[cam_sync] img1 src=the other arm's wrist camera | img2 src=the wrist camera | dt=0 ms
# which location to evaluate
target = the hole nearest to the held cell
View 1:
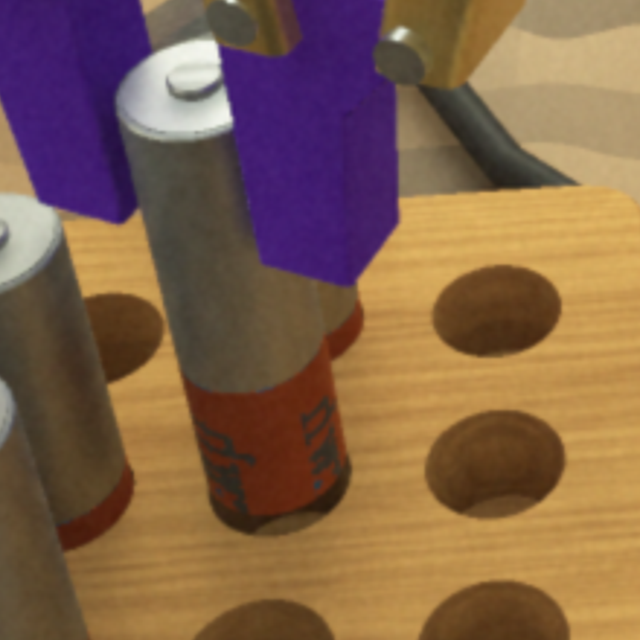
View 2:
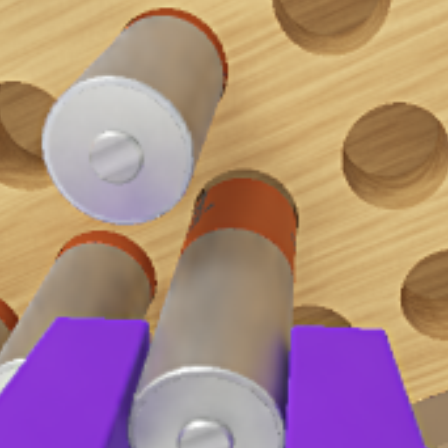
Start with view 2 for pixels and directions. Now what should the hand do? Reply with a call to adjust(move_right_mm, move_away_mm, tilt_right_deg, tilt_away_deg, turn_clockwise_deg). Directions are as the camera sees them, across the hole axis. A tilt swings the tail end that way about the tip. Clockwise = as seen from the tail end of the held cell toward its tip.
adjust(0.0, 0.0, 0, 0, 0)
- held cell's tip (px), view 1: (276, 462)
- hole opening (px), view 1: (280, 479)
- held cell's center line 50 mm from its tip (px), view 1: (196, 85)
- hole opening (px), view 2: (245, 220)
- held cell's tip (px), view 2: (244, 227)
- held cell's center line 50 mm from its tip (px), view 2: (206, 438)
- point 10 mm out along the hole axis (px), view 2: (240, 248)
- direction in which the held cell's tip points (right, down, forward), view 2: [0.01, -0.50, 0.87]
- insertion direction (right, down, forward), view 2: [0.01, -0.50, 0.87]
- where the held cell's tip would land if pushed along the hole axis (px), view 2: (245, 220)
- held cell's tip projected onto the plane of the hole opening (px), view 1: (280, 479)
